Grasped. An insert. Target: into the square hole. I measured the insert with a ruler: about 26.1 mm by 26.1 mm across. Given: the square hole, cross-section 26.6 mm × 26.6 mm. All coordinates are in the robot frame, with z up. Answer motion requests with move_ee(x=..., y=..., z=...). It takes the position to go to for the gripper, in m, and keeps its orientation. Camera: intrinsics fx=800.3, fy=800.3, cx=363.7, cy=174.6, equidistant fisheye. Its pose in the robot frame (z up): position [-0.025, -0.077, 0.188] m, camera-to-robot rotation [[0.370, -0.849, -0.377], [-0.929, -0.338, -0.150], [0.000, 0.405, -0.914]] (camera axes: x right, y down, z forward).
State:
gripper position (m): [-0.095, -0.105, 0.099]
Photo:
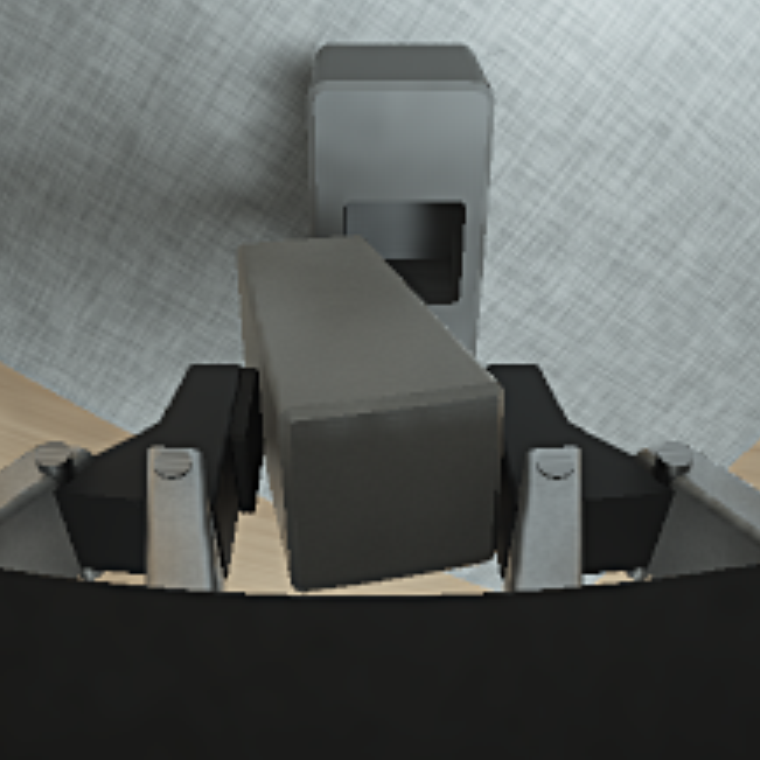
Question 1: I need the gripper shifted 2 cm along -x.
move_ee(x=-0.115, y=-0.105, z=0.099)
